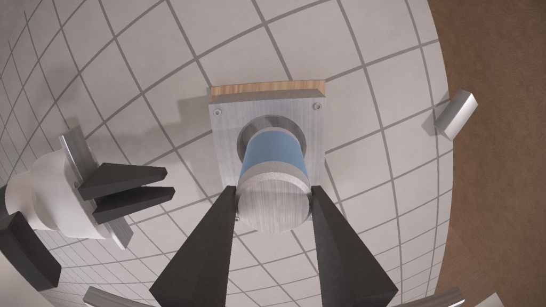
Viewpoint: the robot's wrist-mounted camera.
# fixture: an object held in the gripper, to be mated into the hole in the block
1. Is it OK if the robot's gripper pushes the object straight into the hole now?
Yes. It's lined up and straight, so push it straight in.
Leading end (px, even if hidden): [273, 151]
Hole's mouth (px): [271, 148]
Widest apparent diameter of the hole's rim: 64 px
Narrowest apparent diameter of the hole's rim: 58 px
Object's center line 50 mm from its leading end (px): [273, 199]
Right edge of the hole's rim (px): [303, 148]
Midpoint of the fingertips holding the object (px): [273, 193]
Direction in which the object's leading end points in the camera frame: [0.00, -0.42, 0.91]
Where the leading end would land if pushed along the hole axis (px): [273, 148]
